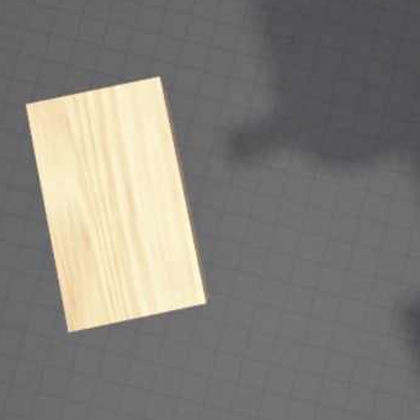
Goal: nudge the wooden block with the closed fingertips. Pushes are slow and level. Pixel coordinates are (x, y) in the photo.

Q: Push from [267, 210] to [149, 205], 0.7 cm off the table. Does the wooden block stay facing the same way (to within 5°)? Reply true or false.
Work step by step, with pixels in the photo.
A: In the photo, it goes mostly left.
The center of mass is at [121, 205].
The push's line passes through the center of mass.
Pushing left, through the center of mass, slides it with almost no turn.
Answer: true
